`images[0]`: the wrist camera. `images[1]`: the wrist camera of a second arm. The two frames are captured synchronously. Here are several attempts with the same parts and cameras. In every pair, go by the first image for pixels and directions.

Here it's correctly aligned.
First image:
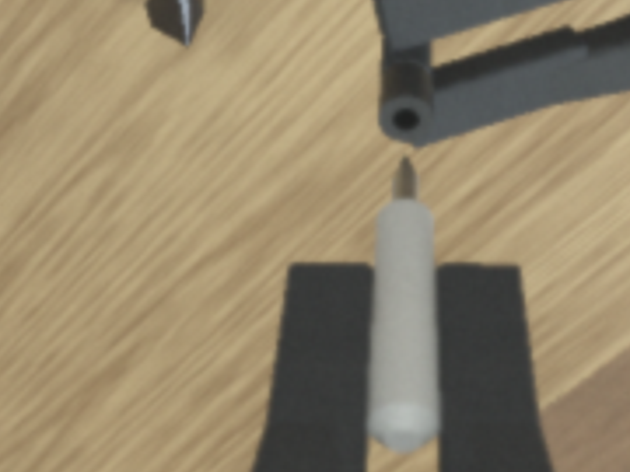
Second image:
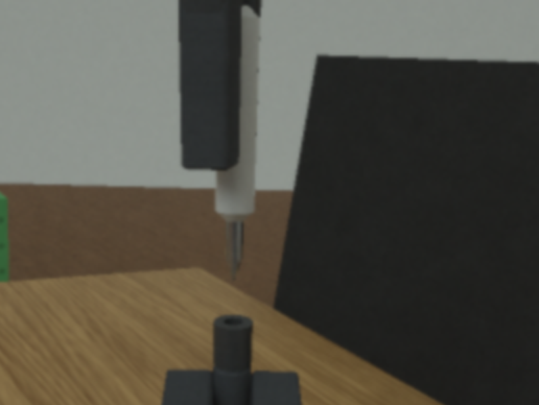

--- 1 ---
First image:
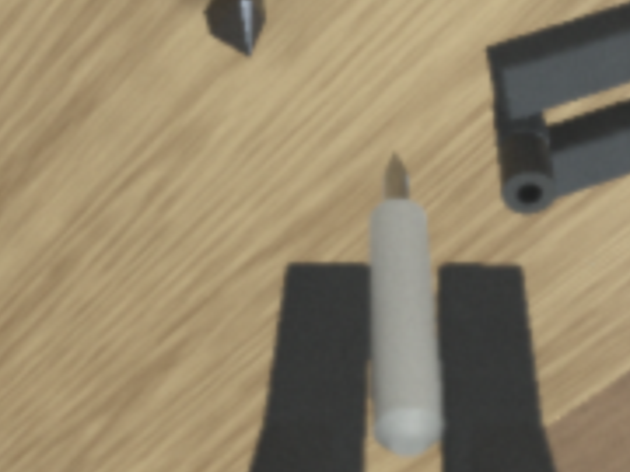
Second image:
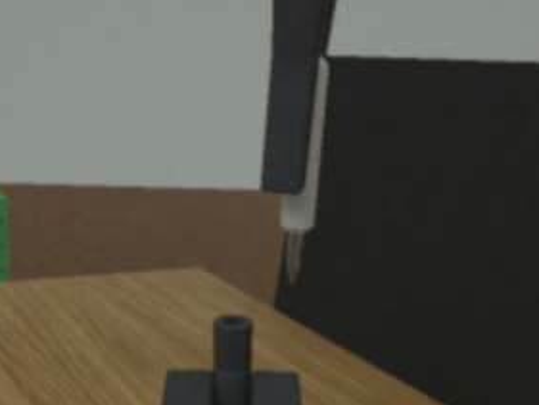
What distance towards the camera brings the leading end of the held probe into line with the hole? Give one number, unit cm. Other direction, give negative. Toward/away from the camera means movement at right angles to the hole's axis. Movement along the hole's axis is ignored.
-1.22
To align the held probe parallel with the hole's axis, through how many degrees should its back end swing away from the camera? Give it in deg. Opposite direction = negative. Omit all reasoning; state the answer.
1
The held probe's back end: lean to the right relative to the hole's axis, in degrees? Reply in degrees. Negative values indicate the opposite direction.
3
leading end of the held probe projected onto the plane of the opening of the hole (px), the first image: (395, 140)

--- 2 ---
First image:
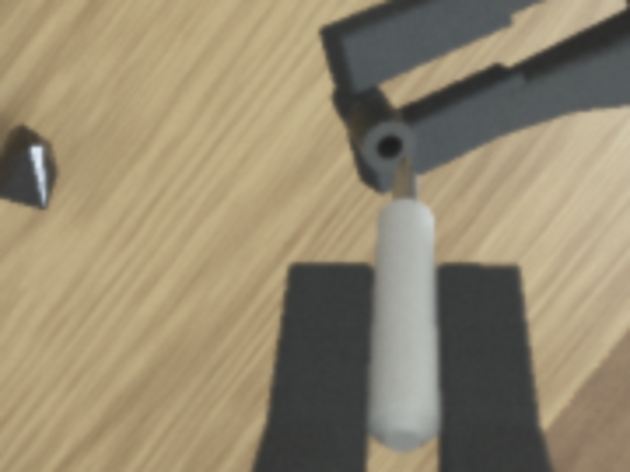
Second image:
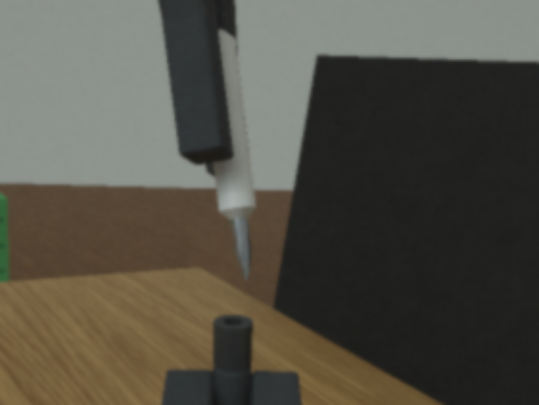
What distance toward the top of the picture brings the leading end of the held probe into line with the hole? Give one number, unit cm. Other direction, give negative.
-0.27
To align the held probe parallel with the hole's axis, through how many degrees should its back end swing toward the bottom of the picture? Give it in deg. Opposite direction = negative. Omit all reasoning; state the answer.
-12
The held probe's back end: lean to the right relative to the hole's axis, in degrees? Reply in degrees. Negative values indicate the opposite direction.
-16
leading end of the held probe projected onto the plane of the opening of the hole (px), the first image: (388, 131)

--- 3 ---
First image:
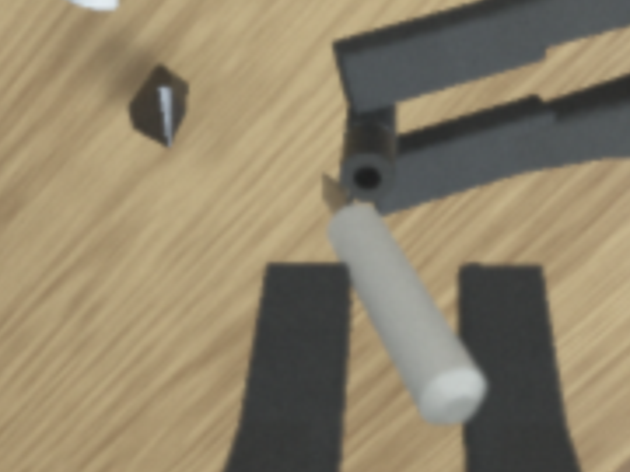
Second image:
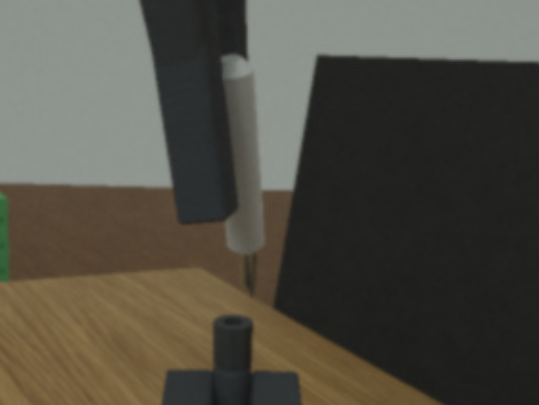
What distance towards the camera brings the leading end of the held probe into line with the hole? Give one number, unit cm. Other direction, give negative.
-0.19
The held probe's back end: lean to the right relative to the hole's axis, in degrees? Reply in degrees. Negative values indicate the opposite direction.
21
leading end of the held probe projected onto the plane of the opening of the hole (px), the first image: (325, 162)

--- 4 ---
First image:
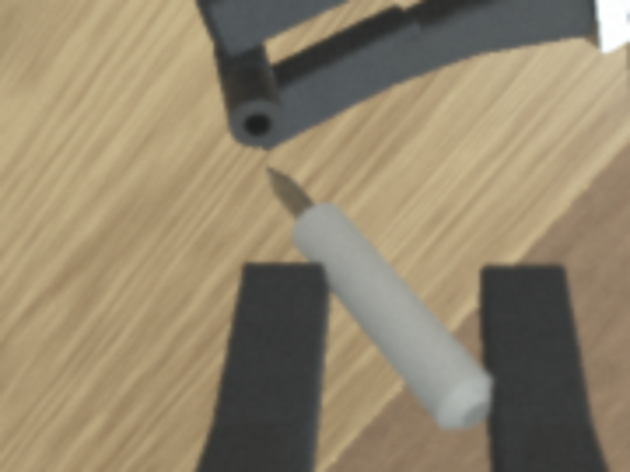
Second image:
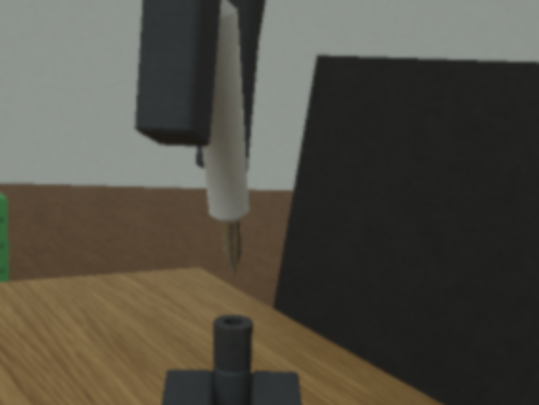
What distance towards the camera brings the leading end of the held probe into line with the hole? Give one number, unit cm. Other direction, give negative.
-0.01
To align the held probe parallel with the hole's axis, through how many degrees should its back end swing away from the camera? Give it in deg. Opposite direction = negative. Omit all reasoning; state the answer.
-3
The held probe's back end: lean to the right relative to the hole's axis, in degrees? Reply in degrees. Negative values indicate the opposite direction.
18
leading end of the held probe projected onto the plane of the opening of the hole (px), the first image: (256, 124)
